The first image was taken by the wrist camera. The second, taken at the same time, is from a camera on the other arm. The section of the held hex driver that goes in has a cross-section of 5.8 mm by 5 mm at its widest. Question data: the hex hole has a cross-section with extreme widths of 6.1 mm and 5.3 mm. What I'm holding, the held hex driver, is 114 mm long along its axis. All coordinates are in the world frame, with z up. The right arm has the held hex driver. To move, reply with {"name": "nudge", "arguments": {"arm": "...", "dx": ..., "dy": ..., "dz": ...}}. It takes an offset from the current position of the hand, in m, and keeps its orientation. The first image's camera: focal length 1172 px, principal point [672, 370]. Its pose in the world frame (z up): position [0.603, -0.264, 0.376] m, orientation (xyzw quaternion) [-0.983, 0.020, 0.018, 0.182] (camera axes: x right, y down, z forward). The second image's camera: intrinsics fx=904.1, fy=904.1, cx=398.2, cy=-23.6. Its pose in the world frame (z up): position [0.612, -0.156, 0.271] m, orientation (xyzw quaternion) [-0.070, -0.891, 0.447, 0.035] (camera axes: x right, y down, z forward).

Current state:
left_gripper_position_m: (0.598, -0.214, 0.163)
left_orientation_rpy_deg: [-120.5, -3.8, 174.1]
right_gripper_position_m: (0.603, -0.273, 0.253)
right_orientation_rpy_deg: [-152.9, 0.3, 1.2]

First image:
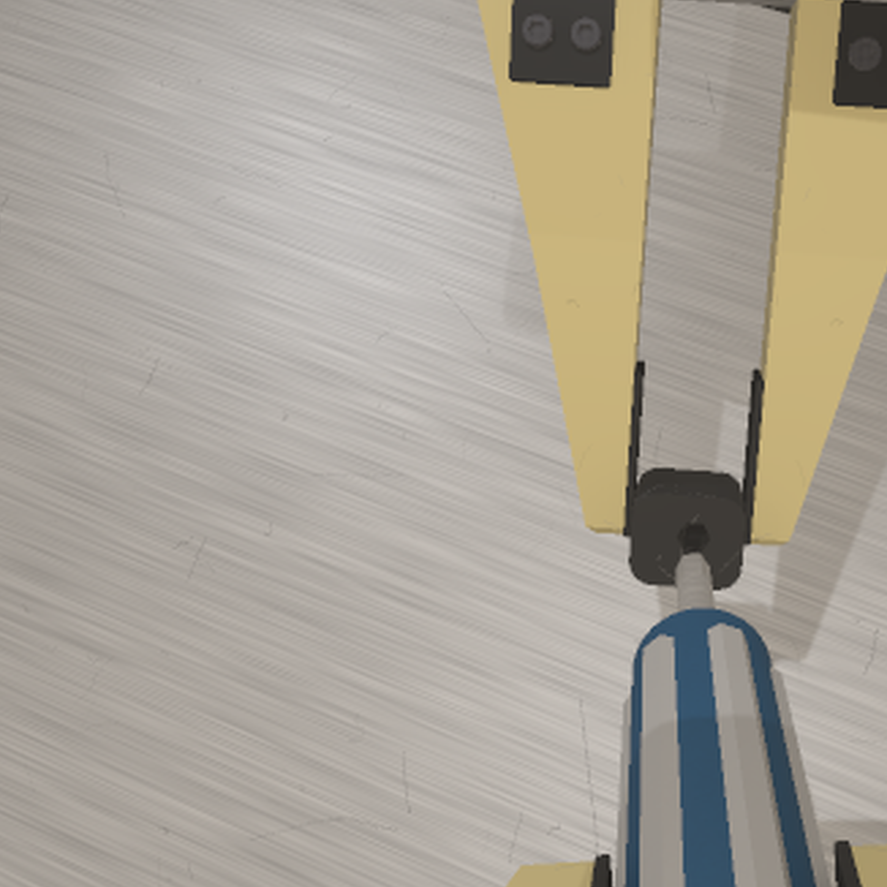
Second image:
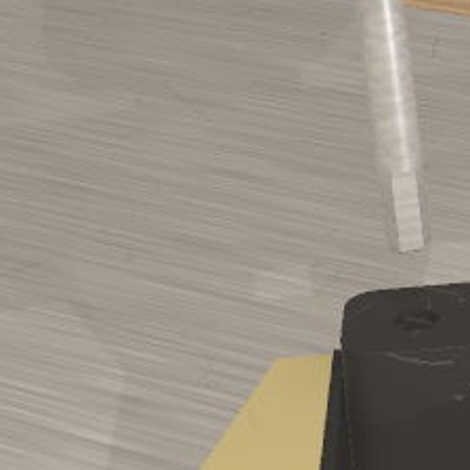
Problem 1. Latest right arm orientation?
[-152.9, 0.3, 1.2]
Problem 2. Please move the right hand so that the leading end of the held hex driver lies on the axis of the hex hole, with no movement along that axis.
{"name": "nudge", "arguments": {"arm": "right", "dx": 0.000, "dy": 0.002, "dz": 0.001}}
